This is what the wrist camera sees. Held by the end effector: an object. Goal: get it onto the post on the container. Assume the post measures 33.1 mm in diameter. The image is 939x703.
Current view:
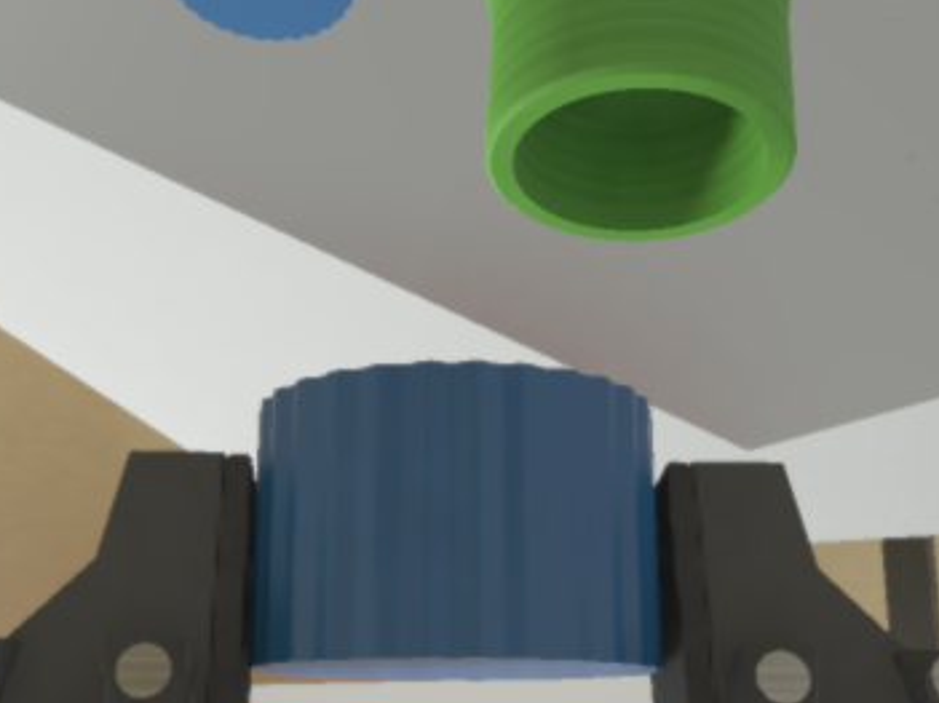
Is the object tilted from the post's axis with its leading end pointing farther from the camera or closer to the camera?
closer
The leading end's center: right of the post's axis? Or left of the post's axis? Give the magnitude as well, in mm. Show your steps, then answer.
Leading end at [454, 415], post at [637, 165]
Gap along the axis ≈ 30.3 mm
Pushed straight on, it lands at [469, 157]
Its miss has a component of 168.9 px left
Scale that way ≈ 9.31 px/mm
Offset = 168.9 / 9.31 = 18.1 mm
Answer: left, 18.1 mm
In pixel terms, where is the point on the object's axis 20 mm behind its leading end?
[454, 619]
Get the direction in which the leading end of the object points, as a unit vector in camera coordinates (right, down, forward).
[0.01, -0.97, 0.25]
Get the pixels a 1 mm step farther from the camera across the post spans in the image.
5.3
